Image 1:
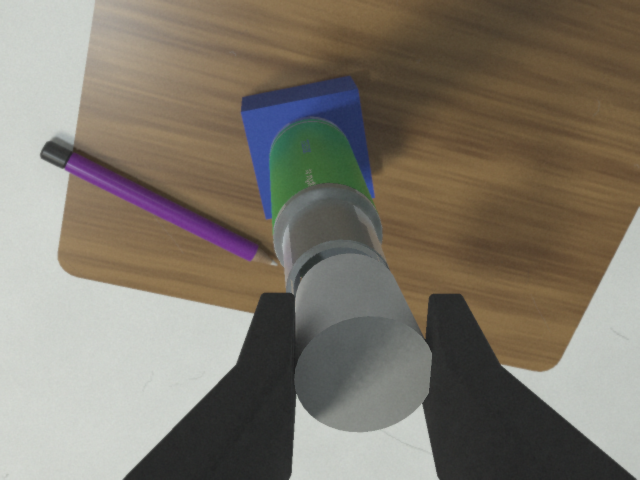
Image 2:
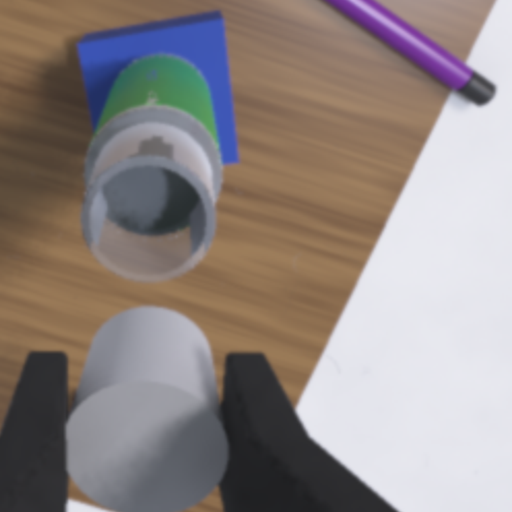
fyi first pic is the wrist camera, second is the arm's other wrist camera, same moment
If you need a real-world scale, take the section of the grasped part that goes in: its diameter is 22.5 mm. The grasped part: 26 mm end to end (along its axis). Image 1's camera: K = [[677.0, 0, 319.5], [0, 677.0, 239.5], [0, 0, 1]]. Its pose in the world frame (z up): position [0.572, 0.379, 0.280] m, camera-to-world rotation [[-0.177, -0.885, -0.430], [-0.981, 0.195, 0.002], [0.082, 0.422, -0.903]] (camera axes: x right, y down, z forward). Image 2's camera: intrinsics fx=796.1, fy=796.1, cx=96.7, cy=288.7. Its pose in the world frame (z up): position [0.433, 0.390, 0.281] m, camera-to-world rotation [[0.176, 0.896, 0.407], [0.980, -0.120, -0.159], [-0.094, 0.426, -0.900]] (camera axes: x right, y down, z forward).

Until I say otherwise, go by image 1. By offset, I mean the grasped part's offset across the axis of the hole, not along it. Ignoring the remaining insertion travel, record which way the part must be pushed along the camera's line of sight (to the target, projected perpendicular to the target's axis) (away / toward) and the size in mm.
Away, 14 mm
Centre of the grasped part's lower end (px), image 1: (347, 300)
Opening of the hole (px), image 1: (339, 288)
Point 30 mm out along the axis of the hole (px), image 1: (354, 357)
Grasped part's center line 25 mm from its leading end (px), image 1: (364, 374)
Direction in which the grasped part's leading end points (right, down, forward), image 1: [-0.08, -0.42, 0.90]
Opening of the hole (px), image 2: (147, 222)
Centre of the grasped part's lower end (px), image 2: (149, 361)
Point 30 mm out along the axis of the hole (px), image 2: (141, 285)
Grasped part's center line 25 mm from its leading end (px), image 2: (144, 449)
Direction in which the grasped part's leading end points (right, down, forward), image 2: [0.09, -0.42, 0.90]
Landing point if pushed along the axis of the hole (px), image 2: (154, 287)
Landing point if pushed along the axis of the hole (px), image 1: (332, 237)

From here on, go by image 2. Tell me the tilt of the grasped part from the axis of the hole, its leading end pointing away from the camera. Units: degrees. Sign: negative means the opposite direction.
0

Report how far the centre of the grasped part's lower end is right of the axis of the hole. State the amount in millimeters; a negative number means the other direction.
3

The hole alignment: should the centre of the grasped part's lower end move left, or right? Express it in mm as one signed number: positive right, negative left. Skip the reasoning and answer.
-3
